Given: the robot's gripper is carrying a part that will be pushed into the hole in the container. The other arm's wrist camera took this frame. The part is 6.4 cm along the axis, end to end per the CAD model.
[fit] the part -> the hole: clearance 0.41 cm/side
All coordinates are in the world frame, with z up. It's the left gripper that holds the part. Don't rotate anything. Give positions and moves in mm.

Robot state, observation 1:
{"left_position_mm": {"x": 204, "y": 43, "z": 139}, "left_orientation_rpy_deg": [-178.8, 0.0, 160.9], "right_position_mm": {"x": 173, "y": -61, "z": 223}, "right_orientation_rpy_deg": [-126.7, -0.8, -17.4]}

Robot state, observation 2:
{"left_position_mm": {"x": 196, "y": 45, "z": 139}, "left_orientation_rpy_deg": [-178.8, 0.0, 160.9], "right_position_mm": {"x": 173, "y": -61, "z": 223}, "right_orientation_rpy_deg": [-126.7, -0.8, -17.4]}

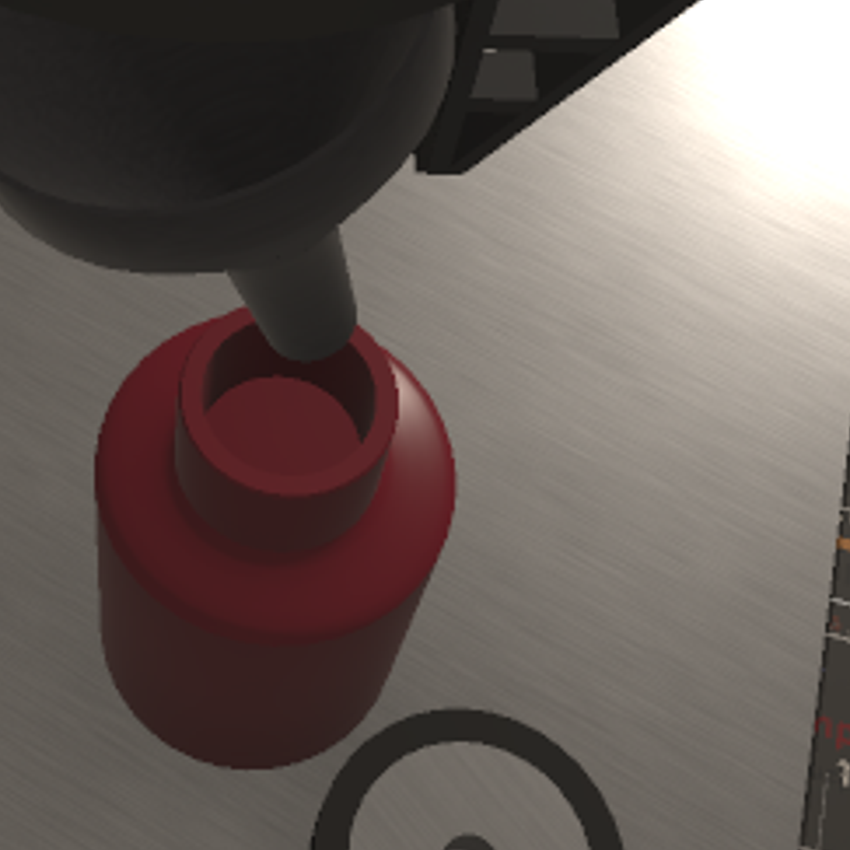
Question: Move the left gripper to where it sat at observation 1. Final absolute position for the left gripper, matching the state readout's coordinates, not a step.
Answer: {"x": 204, "y": 43, "z": 139}
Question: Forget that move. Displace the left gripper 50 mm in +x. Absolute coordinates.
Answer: {"x": 246, "y": 45, "z": 139}
